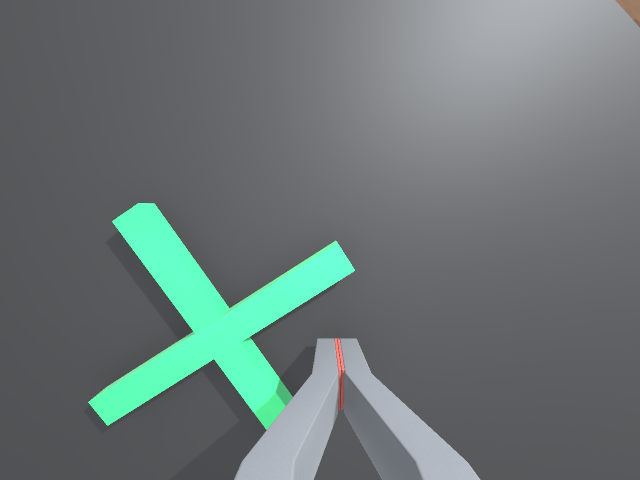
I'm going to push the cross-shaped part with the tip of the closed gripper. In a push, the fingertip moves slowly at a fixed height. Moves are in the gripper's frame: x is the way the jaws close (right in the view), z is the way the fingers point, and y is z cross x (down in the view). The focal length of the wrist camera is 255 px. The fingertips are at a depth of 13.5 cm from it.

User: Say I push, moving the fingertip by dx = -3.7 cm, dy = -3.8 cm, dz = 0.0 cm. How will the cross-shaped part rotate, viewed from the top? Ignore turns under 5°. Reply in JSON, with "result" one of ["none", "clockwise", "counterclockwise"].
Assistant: {"result": "counterclockwise"}
